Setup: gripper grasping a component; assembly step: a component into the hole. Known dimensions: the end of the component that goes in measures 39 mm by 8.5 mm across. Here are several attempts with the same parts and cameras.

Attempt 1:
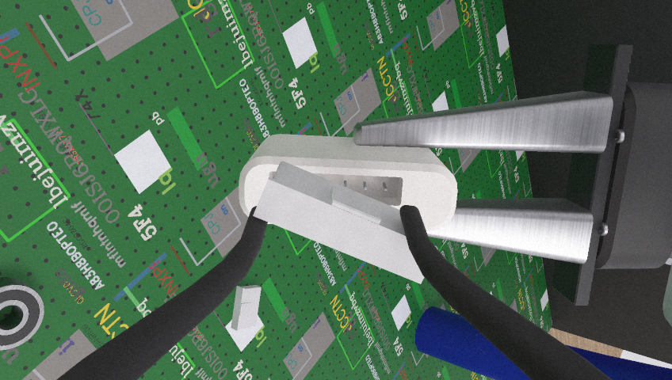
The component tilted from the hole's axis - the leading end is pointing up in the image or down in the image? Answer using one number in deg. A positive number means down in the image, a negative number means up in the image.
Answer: 0
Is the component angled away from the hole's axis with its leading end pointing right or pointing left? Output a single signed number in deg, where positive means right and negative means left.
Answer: 0
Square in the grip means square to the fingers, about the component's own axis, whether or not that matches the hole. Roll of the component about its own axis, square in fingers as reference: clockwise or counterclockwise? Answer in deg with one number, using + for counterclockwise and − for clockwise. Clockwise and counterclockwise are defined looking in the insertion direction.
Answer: -23
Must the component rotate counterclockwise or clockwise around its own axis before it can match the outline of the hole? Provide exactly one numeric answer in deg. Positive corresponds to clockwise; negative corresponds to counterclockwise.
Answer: -21
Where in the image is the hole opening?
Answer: [335, 188]

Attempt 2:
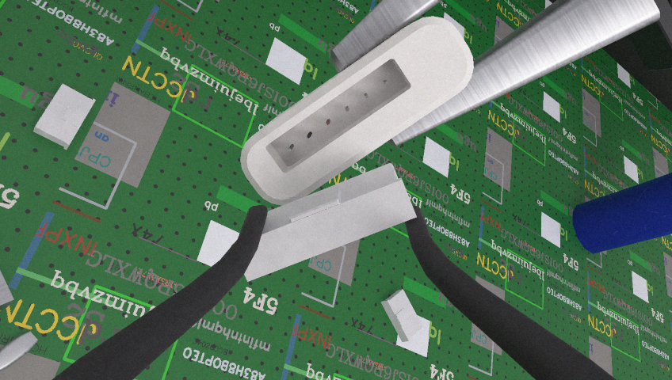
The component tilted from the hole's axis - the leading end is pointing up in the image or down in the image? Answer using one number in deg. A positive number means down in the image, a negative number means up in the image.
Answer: 0
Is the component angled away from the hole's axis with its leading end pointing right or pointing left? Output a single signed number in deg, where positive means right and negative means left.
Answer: 1
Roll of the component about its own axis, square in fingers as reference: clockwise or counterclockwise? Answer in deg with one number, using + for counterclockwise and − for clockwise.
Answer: 22
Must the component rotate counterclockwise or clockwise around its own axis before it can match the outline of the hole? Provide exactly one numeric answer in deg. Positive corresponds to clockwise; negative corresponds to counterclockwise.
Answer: -12
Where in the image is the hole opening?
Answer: [337, 117]

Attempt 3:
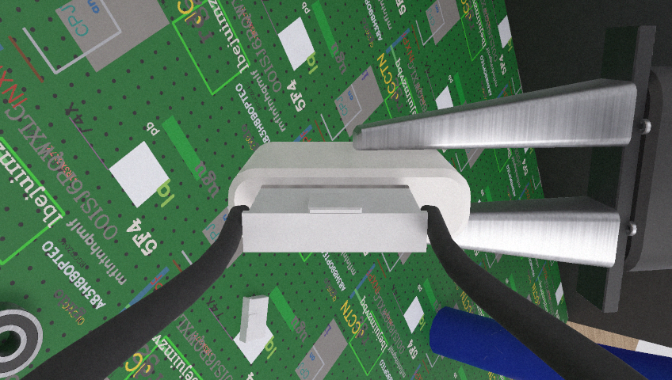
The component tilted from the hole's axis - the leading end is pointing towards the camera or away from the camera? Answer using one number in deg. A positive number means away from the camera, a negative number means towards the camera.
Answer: 0
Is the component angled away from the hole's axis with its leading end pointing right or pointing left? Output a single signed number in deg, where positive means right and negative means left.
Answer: 0
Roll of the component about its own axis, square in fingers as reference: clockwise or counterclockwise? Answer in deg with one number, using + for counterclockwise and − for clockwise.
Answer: 0
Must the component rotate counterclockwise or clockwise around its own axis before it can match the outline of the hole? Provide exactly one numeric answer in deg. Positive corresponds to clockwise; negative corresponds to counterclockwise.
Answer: 0
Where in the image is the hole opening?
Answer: [335, 200]

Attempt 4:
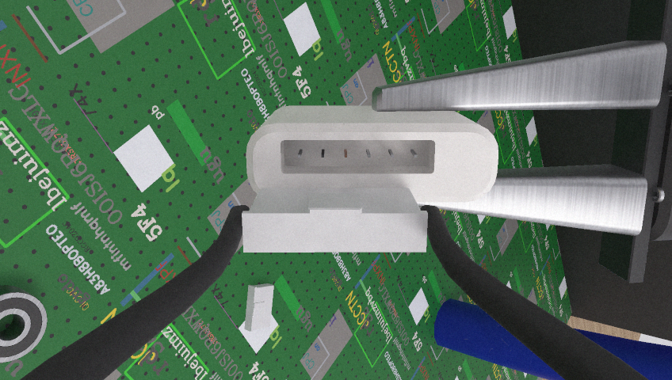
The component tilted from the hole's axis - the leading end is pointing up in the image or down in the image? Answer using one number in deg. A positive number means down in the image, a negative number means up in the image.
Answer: 0
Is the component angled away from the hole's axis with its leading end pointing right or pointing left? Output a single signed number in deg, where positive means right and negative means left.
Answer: 0
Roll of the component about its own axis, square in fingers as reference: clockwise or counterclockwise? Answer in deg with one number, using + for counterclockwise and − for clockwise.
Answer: 0
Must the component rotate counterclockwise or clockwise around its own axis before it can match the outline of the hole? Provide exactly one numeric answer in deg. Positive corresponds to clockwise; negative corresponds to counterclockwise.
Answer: 0
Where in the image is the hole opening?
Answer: [357, 157]

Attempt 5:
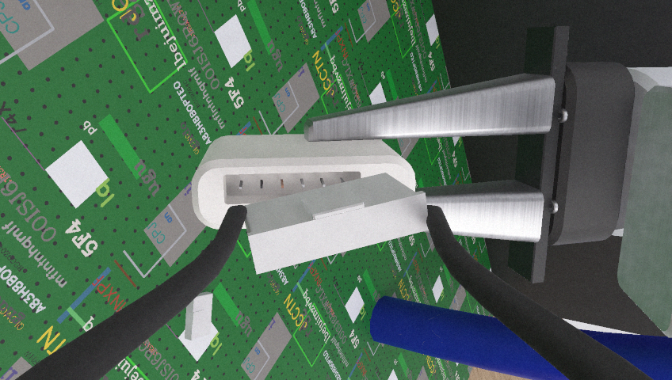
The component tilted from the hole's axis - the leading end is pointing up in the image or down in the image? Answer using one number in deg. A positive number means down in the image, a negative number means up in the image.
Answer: 0
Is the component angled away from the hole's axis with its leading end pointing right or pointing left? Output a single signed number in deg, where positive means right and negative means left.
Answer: -8
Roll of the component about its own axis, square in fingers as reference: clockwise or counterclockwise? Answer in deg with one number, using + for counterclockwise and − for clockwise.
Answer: 10
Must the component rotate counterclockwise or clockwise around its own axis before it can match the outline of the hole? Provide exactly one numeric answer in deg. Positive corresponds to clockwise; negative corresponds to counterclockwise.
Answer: 10
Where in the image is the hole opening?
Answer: [293, 187]

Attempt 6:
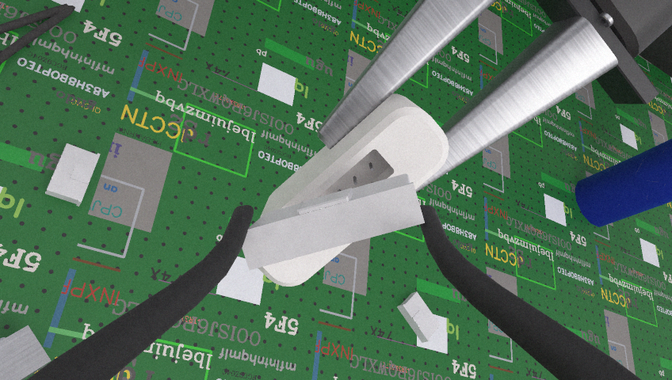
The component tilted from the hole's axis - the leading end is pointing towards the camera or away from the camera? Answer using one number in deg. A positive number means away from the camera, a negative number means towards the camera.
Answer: 6
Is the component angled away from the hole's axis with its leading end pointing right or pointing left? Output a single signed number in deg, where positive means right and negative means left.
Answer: 6
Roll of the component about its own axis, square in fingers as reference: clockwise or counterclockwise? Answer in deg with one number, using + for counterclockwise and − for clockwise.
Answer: 17
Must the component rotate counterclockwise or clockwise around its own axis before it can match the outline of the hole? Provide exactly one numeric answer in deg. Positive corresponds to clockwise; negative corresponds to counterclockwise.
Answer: -25
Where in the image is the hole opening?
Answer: [331, 205]
